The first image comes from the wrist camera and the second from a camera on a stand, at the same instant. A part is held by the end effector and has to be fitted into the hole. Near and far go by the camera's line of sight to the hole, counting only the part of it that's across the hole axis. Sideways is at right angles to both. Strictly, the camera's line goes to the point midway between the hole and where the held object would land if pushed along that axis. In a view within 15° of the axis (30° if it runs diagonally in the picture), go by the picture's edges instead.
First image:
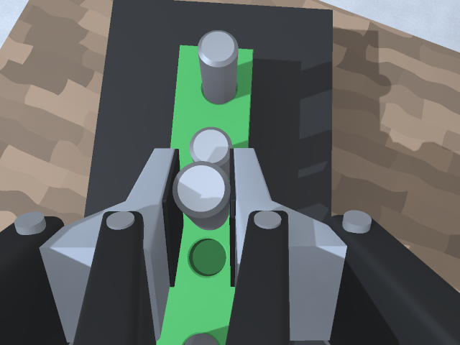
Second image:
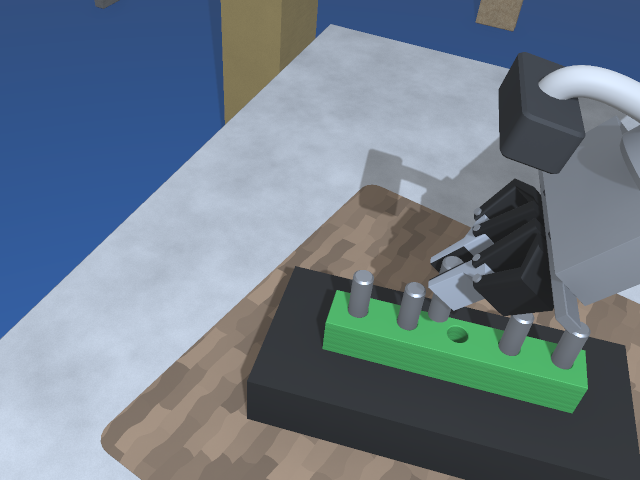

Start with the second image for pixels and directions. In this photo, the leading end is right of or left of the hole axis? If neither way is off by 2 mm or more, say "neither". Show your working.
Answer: Leading end at [437, 315], hole at [457, 334]
Gap along the axis ≈ 11.5 mm
Pushed straight in, it lands at [434, 327]
Its miss has a component of 24.4 px left
Scale that way ≈ 1.66 px/mm
Offset = 24.4 / 1.66 = 14.7 mm
=> left
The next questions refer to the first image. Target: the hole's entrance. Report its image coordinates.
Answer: [207, 257]
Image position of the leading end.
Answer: [209, 211]
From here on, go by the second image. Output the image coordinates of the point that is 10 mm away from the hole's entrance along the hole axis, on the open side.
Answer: [461, 323]
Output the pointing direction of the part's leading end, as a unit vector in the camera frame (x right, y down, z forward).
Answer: [-0.07, 0.74, 0.67]
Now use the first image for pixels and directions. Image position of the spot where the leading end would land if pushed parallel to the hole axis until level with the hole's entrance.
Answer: [210, 214]
